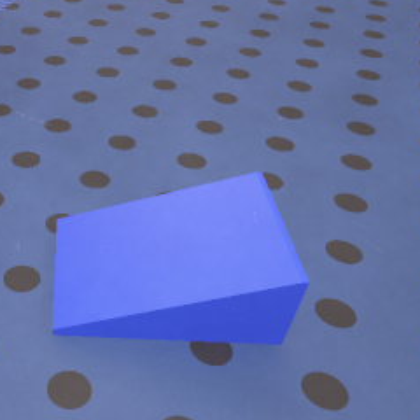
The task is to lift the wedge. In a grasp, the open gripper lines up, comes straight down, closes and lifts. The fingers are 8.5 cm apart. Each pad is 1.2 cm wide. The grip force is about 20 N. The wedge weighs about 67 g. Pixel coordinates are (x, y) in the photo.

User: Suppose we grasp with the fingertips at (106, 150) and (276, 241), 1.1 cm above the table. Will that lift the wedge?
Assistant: No.
